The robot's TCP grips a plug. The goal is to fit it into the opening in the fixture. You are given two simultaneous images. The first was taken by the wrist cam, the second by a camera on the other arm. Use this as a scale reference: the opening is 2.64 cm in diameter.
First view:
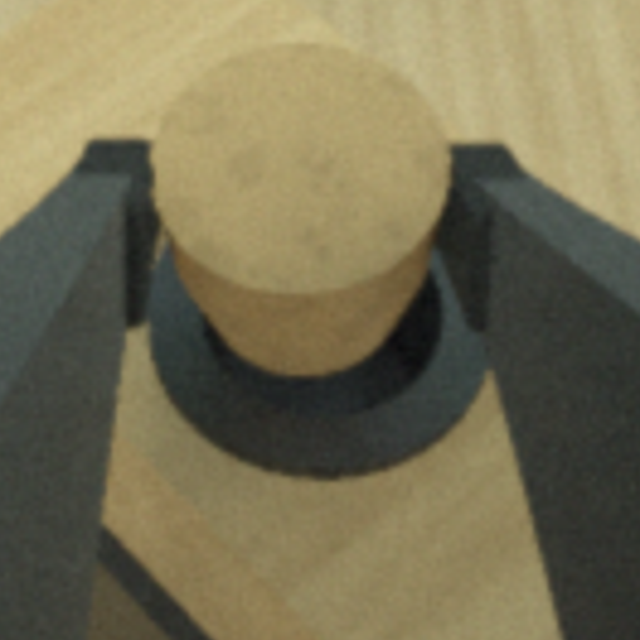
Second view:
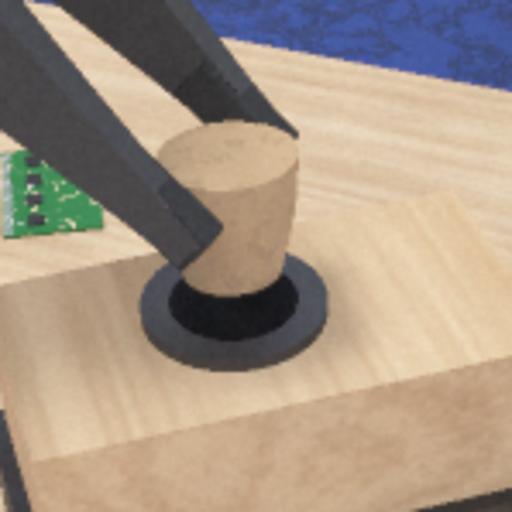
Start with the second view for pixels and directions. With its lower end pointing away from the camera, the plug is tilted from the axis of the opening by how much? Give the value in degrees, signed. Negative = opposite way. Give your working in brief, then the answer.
Lower end at (232, 268)
20 mm back along its center line: (227, 177)
If it were straight, that would be at (230, 182)
The difference has a component of 4.9 px away from the camera
At about 2.95 px/mm, that's 4.9 / 2.95 = 1.7 mm
Its upper end leans asin(1.7 / 20) = 5° that way, so its lower end points towards the camera
Answer: -5
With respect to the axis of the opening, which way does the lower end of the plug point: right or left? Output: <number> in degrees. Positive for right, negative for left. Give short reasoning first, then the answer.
Lower end at (232, 268)
20 mm back along its center line: (227, 177)
If it were straight, that would be at (230, 182)
The difference has a component of 2.1 px left
At about 5.26 px/mm, that's 2.1 / 5.26 = 0.4 mm
Its upper end leans asin(0.4 / 20) = 1° that way, so its lower end points right
Answer: +1
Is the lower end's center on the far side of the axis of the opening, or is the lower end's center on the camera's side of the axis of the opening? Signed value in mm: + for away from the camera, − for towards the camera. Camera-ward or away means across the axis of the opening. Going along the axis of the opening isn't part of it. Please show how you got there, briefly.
The second view: lower end at (232, 268), opening at (233, 299)
The first view: lower end at (304, 289), opening at (322, 308)
Let g be the gap along the axis, d the offset away from the second view's camera, and s the offset to the right in the second view
s ≈ -0.1 mm
In the second view it looks 6.3 mm out along the axis: 0.79 g + 0.61 d = 6.3
In the first view it looks 1.8 mm out along the axis: 0.51 g - 0.47 d + 0.72 s = 1.8
Solving: g = 6.0 mm, d = 2.5 mm
Answer: +2.5
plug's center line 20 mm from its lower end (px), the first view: (300, 189)
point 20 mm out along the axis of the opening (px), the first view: (334, 204)
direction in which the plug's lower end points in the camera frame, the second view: [0.10, 0.72, 0.69]
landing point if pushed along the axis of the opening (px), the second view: (232, 292)
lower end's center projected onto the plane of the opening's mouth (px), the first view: (302, 318)
